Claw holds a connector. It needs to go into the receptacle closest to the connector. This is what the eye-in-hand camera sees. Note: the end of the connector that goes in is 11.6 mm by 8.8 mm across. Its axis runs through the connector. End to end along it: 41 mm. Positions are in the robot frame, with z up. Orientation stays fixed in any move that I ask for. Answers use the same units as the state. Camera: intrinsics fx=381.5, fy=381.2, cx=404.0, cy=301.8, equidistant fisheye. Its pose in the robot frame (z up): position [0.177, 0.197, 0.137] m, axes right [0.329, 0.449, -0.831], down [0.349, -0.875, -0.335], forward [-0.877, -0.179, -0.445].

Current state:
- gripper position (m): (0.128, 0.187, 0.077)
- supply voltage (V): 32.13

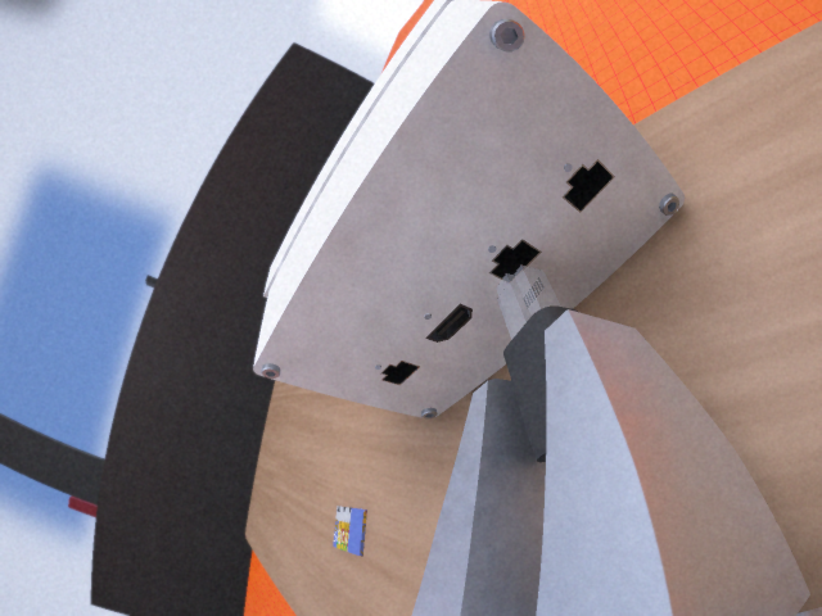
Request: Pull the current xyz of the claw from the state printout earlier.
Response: (0.128, 0.187, 0.077)
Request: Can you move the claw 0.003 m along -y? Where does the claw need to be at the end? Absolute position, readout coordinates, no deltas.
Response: (0.128, 0.184, 0.077)
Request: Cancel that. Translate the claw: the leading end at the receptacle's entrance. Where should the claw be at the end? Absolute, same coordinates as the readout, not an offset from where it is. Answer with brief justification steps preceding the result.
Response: Now at (0.128, 0.187, 0.077)
Move by (-0.007, 0.004, -0.001)
x: 0.128 - 0.007 = 0.121
y: 0.187 + 0.004 = 0.191
z: 0.077 - 0.001 = 0.076
=> (0.121, 0.191, 0.076)
